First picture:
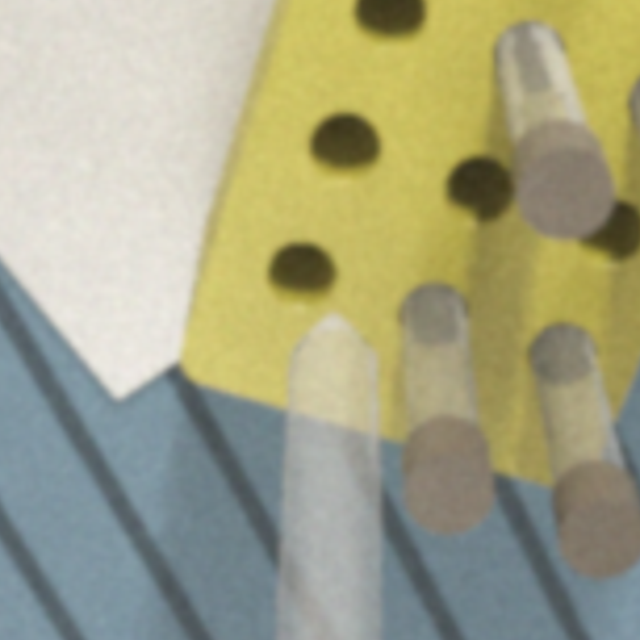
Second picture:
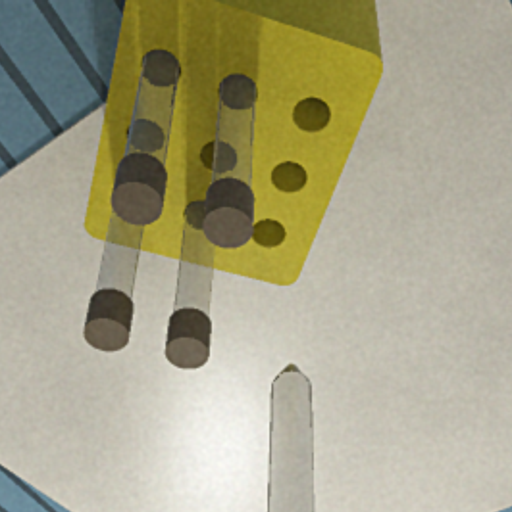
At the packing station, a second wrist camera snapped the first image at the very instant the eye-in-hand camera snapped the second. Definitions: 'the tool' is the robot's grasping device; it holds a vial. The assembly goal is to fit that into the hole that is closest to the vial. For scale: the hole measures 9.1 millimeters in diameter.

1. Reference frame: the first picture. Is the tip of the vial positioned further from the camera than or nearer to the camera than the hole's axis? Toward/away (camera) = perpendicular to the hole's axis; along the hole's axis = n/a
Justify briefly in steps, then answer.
The first picture: tip at (334,323), hole at (345,147)
The second picture: tip at (291,367), hole at (289,177)
Let g be the gap along the axis, d the offset away from the first picture's camera, and s the offset to the right in the first picture
s ≈ -0.8 mm
In the first picture it looks 17.4 mm out along the axis: 0.3 g + 0.95 d = 17.4
In the second picture it looks 39.1 mm out along the axis: 0.56 g - 0.83 d = 39.1
Solving: g = 66.1 mm, d = -2.5 mm
=> Nearer
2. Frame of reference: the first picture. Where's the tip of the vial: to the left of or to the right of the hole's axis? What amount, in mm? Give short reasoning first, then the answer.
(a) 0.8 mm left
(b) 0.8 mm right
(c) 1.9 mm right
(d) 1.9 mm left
Tip at (334,323), hole at (345,147)
Gap along the axis ≈ 66.0 mm
Pushed straight in, it lands at (338,125)
Its miss has a component of 6.6 px to the left
Scale that way ≈ 7.8 px/mm
Offset = 6.6 / 7.8 = 0.8 mm
=> a
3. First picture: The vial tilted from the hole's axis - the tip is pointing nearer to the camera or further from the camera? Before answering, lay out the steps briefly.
Tip at (334,323)
30 mm back along its center line: (330,506)
If it were straight, that would be at (331,454)
The difference has a component of 53.8 px further from the camera
At about 10.17 px/mm, that's 53.8 / 10.17 = 5.3 mm
Its tail end leans asin(5.3 / 30) = 10° that way, so its tip points nearer to the camera
=> Nearer
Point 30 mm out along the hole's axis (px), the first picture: (343,227)
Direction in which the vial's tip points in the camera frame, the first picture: [-0.02, -0.60, 0.80]
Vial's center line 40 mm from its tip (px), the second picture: (290,491)
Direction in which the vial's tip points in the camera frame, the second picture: [-0.03, -0.64, 0.77]
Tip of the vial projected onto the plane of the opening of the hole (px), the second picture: (292,187)
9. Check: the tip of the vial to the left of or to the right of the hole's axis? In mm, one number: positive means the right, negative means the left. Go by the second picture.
0.8
